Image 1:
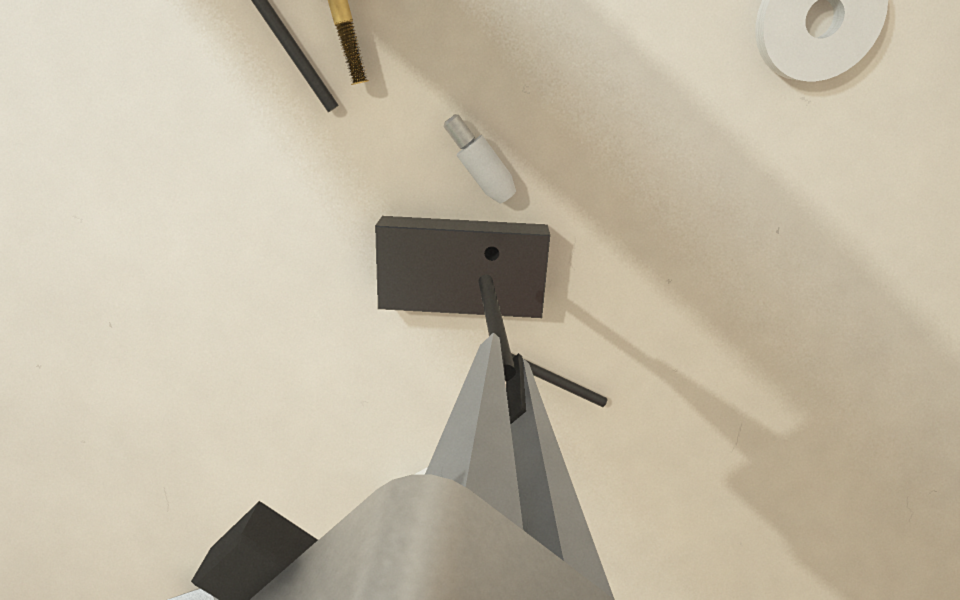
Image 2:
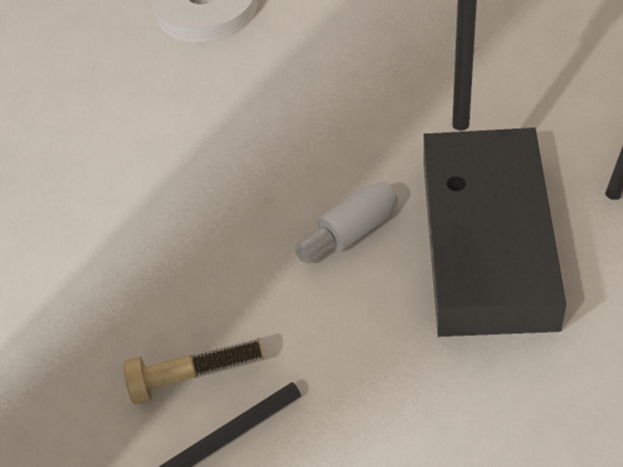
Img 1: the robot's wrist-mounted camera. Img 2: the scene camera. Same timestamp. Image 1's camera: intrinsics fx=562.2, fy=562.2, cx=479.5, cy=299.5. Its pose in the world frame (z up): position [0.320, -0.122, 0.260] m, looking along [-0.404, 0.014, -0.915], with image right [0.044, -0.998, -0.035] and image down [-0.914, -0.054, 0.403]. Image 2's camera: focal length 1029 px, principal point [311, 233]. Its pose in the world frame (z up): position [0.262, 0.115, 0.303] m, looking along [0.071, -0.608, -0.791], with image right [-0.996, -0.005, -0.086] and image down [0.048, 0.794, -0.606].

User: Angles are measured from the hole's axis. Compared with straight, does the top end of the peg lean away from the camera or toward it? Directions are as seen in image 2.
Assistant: away
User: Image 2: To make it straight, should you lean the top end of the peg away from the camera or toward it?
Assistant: toward
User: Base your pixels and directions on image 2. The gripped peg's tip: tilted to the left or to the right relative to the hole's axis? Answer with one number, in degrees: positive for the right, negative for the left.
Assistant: -0.4
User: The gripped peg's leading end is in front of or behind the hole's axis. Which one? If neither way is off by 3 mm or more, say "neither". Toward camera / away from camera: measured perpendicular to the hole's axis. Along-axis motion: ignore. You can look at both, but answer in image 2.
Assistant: neither
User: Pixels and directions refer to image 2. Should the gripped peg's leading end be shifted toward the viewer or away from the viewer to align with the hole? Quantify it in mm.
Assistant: 1.9 mm away
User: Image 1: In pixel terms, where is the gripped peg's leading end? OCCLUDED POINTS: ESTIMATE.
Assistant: [485, 281]
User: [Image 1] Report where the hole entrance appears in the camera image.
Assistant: [491, 253]
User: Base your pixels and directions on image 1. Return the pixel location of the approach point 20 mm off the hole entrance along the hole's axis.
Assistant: [491, 269]
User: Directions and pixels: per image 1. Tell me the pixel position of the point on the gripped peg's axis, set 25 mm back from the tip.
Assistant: [491, 308]
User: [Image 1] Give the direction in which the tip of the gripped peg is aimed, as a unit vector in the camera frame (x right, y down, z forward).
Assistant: [-0.08, -0.43, 0.90]
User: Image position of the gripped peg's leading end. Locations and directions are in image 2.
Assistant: [460, 124]
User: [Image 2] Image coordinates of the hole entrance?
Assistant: [456, 183]
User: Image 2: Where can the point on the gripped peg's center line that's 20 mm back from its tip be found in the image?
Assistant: [463, 76]
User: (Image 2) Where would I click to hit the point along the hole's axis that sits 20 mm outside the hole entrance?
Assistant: [457, 146]
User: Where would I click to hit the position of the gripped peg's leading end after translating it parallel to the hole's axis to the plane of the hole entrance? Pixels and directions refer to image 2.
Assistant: [458, 187]
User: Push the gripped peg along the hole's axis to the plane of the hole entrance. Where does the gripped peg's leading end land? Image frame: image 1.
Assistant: [487, 254]
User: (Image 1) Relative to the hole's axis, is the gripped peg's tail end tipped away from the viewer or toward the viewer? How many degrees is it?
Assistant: 1.1° away
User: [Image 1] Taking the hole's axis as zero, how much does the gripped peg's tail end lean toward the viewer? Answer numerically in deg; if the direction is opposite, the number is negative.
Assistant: -1.1
